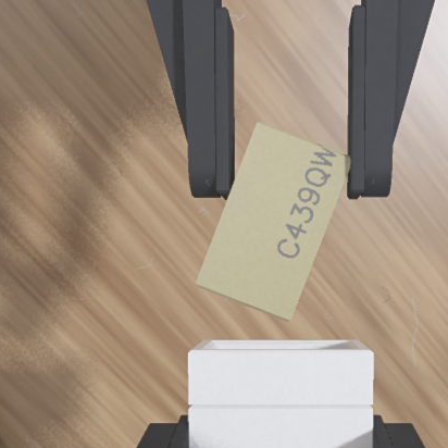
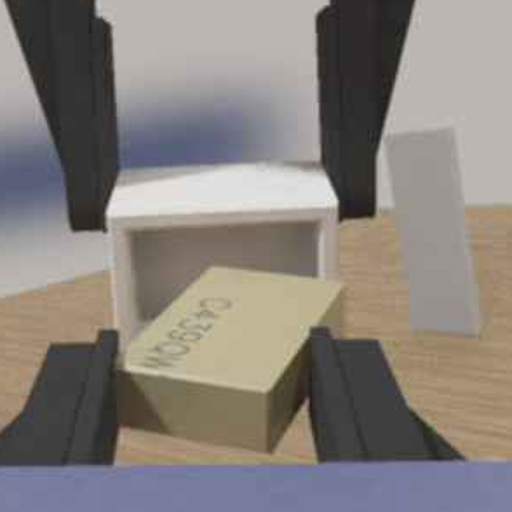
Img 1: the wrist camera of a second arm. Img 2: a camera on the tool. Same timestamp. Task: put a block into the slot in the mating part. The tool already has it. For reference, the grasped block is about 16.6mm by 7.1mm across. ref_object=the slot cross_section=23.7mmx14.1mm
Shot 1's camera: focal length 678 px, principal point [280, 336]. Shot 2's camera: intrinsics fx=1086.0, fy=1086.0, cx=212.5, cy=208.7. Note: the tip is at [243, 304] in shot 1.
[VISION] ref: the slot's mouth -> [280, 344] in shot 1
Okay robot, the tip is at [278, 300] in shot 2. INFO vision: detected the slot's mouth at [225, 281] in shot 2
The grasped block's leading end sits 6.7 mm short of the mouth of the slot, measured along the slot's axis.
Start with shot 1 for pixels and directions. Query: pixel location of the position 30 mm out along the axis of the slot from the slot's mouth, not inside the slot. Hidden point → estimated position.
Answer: [280, 163]
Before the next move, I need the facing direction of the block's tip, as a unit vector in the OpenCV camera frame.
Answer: [-0.36, 0.93, 0.05]
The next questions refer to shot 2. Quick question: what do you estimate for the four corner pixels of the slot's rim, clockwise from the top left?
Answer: [127, 232], [318, 223], [320, 329], [135, 338]
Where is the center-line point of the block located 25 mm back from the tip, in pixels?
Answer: [202, 393]
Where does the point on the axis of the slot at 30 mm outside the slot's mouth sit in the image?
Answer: [230, 382]
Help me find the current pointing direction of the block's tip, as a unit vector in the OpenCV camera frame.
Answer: [0.36, -0.29, 0.89]
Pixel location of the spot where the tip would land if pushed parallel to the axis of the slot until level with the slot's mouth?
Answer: [275, 281]
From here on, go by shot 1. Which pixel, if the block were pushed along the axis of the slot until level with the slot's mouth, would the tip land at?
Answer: [243, 344]
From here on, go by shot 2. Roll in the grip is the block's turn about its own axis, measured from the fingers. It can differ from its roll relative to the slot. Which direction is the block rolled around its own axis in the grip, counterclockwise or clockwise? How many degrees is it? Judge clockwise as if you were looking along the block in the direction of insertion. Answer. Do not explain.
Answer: 0 degrees
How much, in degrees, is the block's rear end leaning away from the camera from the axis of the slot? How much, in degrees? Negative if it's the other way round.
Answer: 0
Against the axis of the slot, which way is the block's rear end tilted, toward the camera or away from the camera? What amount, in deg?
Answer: 0 degrees
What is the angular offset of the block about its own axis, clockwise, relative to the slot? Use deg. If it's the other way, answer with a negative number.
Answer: 2
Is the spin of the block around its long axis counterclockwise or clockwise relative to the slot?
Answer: Clockwise
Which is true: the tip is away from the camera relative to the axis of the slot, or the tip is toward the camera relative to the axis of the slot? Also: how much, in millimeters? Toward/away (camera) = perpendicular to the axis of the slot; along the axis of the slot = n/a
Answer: Away, 0.7 mm
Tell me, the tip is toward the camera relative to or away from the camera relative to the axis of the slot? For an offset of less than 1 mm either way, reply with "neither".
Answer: neither
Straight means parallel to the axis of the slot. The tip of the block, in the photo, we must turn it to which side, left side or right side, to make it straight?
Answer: left
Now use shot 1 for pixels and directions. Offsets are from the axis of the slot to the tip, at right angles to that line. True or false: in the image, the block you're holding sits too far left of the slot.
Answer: True
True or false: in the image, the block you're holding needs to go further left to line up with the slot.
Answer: False
